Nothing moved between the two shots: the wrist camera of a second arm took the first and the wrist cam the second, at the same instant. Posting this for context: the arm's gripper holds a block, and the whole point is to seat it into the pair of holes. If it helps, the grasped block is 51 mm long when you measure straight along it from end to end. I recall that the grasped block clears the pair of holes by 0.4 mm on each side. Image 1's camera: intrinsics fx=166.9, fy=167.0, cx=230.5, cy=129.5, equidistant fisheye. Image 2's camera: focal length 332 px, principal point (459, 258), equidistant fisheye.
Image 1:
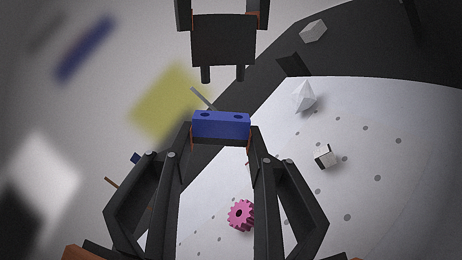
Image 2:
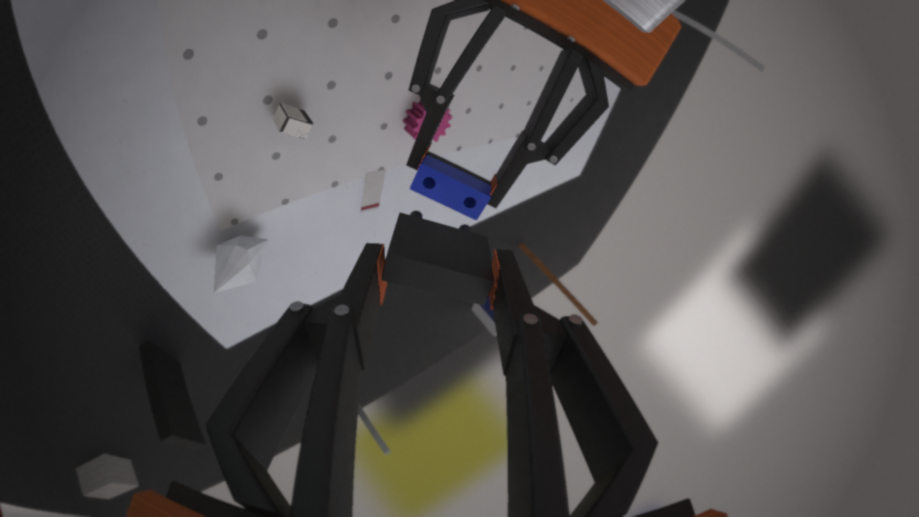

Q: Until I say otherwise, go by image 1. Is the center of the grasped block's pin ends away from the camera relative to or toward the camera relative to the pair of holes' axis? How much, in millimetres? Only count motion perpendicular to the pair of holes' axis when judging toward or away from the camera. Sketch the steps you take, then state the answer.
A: Image 1: tip at (223, 81), pair of holes at (221, 115)
Image 2: tip at (440, 222), pair of holes at (449, 192)
Let g be the gap along the axis, d the offset away from image 1's camera, and s the offset to the right in image 1
s ≈ -0.7 mm
In image 1 it looks 26.2 mm out along the axis: 0.92 g + 0.39 d = 26.2
In image 2 it looks 16.4 mm out along the axis: 0.46 g + 0.87 d - 0.16 s = 16.4
Solving: g = 26.5 mm, d = 4.7 mm
Final answer: away, 4.7 mm

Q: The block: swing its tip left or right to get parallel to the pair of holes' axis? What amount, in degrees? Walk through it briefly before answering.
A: Tip at (223, 81)
50 mm back along its center line: (222, 16)
If it were straight, that would be at (228, 17)
The difference has a component of 5.7 px left
At about 1.42 px/mm, that's 5.7 / 1.42 = 4.0 mm
Its back end leans asin(4.0 / 50) = 5° that way, so its tip points right
Final answer: left, 5°

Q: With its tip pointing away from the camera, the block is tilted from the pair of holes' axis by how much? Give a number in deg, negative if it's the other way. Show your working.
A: If it were straight, the block would be seen about 79° from end-on
It's seen about 71° from end-on
Its back end leans 79 - 71 = 8° toward the camera, so its tip points away from the camera
Final answer: 8

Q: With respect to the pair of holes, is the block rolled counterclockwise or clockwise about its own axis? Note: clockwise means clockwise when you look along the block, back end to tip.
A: counterclockwise

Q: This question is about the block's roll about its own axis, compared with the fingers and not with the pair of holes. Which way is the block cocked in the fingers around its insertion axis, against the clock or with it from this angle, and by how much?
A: With the clock, 14°

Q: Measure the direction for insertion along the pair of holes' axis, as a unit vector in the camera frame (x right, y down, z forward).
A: [-0.09, 0.88, 0.47]

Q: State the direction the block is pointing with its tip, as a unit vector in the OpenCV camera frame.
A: [-0.01, 0.81, 0.58]

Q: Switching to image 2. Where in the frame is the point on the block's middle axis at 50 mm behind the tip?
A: (437, 279)

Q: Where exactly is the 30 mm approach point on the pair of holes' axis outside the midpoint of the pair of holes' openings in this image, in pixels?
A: (442, 218)

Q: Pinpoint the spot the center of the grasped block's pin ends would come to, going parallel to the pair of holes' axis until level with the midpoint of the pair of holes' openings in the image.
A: (447, 199)

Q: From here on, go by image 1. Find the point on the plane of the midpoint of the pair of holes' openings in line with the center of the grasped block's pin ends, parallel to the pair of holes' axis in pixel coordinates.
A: (221, 113)
